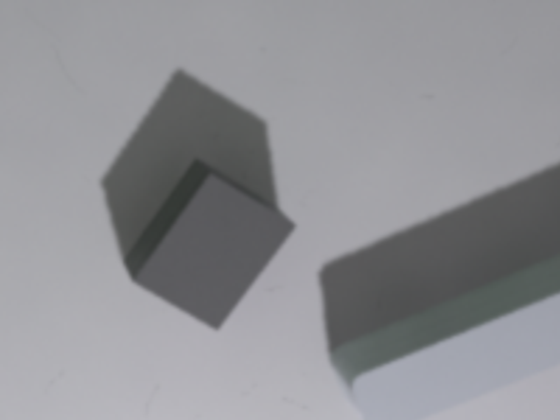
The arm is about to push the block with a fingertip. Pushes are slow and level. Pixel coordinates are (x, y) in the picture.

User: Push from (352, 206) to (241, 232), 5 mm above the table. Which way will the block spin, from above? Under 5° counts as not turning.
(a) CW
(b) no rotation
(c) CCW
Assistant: c
